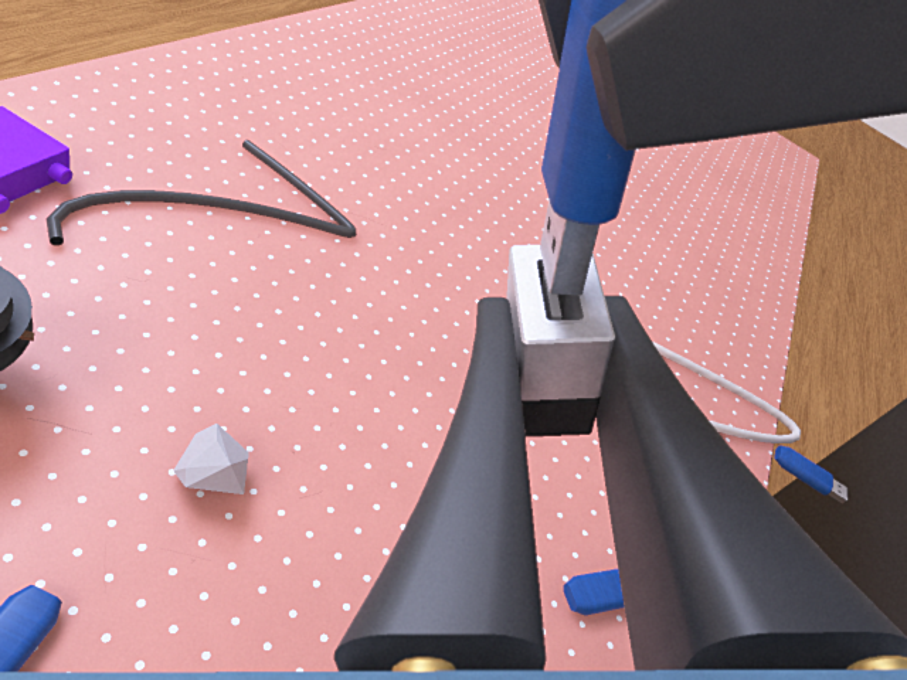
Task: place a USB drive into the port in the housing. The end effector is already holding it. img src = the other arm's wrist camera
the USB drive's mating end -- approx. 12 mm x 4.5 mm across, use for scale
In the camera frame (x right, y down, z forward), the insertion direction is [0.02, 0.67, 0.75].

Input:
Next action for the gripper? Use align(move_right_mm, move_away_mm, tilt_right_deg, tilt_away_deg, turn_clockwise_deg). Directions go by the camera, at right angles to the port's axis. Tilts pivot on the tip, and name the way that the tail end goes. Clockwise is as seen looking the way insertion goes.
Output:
align(0.2, -0.2, -4, -11, -2)

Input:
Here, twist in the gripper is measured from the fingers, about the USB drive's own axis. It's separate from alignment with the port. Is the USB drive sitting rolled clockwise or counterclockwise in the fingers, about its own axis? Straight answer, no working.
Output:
clockwise

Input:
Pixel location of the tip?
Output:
(559, 271)

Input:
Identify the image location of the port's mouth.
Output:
(559, 288)

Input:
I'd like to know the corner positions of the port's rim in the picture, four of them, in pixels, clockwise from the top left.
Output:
(535, 259), (570, 258), (584, 319), (546, 321)

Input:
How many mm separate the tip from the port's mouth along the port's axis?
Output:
3.1 mm

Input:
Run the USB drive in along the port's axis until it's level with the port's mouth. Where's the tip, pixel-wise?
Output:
(557, 287)

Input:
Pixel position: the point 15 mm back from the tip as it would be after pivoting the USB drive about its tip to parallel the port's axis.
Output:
(571, 181)

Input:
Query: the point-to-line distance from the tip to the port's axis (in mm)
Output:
0.3
